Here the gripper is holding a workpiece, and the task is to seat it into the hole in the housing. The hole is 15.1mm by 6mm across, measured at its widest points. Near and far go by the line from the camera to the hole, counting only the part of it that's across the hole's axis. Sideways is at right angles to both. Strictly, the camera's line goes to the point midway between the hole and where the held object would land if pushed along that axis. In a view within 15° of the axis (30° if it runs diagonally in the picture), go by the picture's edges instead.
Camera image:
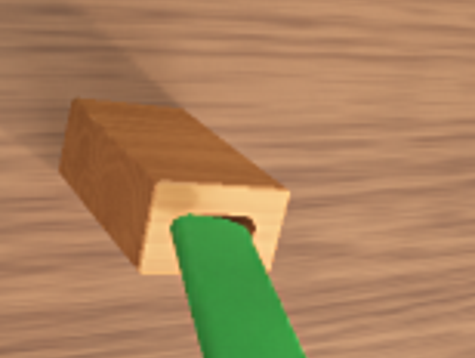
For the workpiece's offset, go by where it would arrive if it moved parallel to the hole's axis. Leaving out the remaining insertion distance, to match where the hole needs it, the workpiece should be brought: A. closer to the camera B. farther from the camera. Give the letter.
B
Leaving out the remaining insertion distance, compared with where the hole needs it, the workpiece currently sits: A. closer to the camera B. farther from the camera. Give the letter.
A
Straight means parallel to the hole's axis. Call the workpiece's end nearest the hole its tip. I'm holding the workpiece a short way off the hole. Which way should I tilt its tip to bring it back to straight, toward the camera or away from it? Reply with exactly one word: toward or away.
toward
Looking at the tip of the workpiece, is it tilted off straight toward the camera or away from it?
Away
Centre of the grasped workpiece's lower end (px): (206, 222)
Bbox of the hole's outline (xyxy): [175, 213, 255, 248]
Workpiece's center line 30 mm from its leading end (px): (236, 306)
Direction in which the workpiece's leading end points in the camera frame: [-0.26, -0.30, 0.92]
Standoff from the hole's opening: 2.4 mm
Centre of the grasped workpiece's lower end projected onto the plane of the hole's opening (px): (200, 217)
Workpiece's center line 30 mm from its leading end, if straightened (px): (299, 310)
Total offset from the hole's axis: 4.3 mm
